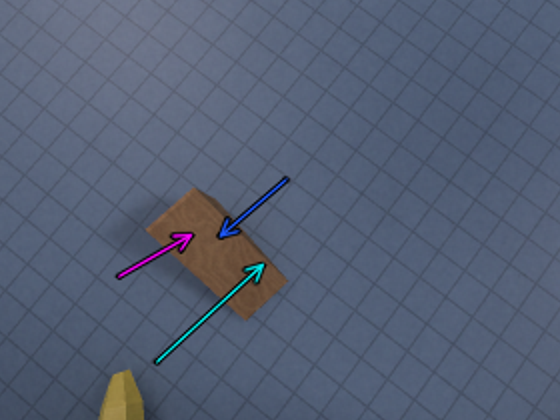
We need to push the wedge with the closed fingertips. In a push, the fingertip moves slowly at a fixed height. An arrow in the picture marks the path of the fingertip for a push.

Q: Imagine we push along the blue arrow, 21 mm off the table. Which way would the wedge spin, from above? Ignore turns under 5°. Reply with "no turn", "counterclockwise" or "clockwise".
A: no turn
